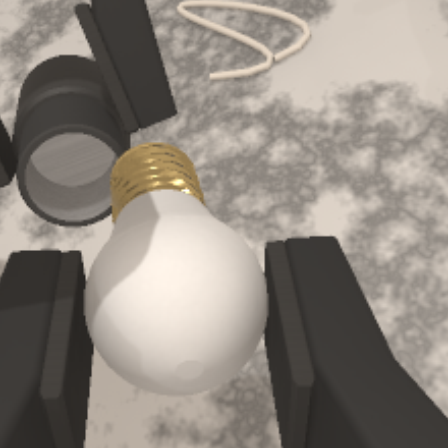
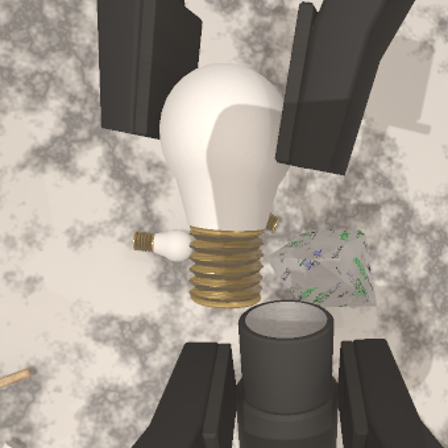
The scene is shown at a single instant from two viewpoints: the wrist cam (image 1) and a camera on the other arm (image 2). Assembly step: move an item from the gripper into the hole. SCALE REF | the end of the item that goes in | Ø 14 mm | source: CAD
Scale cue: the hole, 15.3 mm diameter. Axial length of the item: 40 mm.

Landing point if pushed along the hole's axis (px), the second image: (226, 309)
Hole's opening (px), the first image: (74, 178)
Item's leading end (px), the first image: (152, 178)
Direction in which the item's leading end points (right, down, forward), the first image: [-0.14, -0.57, 0.81]

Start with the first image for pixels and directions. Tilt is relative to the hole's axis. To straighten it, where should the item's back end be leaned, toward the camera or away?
It should be leaned toward the camera.

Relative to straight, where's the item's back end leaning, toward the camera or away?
It's leaning away from the camera.
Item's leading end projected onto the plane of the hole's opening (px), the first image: (150, 172)
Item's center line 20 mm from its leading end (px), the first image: (167, 257)
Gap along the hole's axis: 2 mm
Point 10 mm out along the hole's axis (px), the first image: (75, 205)
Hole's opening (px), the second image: (286, 318)

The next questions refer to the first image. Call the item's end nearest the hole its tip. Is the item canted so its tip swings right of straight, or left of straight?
Right
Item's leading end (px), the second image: (226, 298)
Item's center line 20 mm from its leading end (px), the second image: (227, 191)

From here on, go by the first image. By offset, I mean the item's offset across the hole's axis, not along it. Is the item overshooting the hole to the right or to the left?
right

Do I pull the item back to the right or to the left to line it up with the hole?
left

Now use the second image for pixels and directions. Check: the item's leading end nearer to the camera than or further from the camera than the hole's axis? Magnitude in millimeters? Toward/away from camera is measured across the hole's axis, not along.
5 mm further

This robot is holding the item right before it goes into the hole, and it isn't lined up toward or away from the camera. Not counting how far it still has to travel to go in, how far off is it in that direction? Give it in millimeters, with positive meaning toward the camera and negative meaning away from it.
-5 mm

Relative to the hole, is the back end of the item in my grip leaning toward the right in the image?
Yes
